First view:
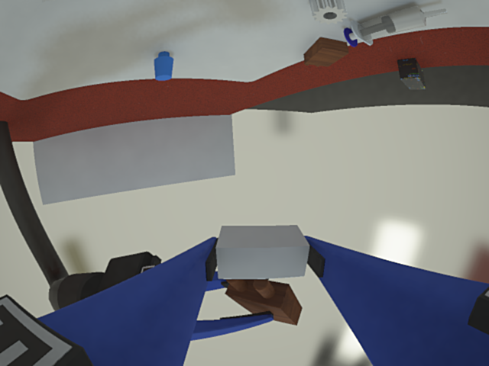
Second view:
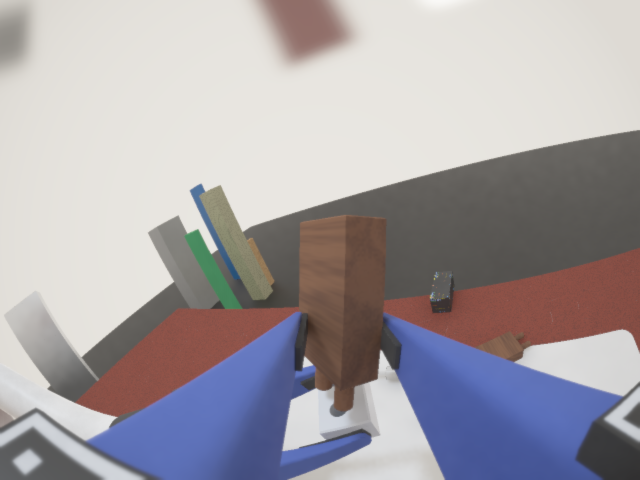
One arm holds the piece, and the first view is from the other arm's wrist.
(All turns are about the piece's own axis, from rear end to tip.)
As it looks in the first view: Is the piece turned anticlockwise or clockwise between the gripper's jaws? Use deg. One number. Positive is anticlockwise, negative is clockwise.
-25.9

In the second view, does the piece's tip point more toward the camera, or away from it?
Away
